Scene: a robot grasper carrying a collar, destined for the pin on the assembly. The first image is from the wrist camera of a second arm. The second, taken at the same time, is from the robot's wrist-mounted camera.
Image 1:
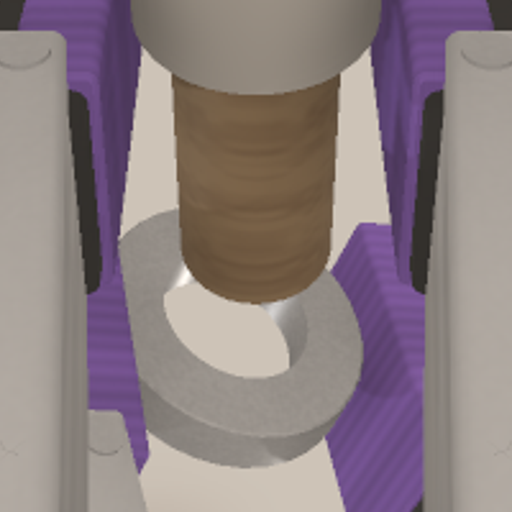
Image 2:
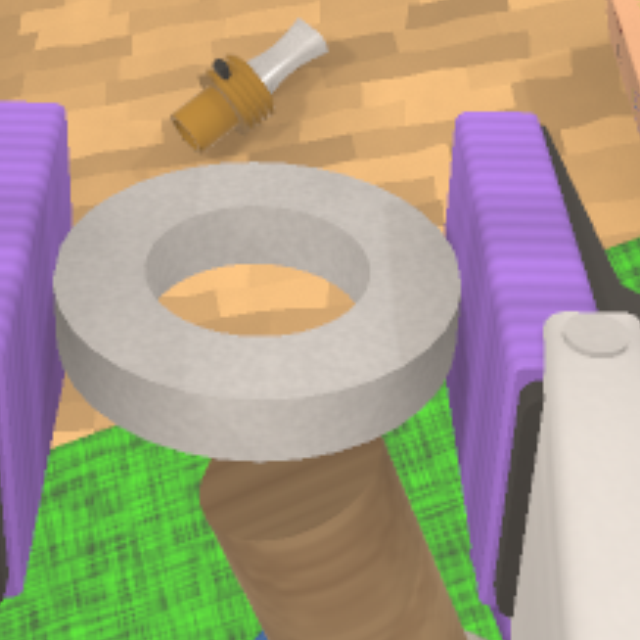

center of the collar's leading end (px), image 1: [236, 311]
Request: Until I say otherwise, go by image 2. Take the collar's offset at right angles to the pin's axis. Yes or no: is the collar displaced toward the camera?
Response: No
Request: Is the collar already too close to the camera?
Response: No
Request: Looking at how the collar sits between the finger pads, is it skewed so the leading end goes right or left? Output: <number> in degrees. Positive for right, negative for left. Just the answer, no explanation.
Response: 0.0
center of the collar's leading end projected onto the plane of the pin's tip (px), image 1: [235, 235]
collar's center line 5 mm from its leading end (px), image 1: [223, 336]
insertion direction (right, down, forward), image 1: [0.00, -0.79, -0.61]
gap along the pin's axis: 15.2 mm
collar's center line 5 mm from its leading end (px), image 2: [257, 281]
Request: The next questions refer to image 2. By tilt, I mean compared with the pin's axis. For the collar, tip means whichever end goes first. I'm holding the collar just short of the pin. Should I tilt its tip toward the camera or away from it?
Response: Toward the camera.
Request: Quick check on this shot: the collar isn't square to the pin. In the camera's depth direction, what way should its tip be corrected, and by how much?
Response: Toward the camera, 6.8°
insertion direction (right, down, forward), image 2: [0.34, 0.82, 0.45]
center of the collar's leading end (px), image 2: [256, 327]
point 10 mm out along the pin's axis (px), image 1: [256, 292]
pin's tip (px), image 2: [289, 466]
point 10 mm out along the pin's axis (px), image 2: [252, 386]
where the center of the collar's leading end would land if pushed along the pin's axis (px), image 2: [312, 450]
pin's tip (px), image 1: [256, 240]
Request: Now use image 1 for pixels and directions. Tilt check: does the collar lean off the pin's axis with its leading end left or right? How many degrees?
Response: right, 20.6°
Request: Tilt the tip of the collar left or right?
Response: Left
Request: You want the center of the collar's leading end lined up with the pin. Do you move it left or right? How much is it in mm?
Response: right, 2.5 mm
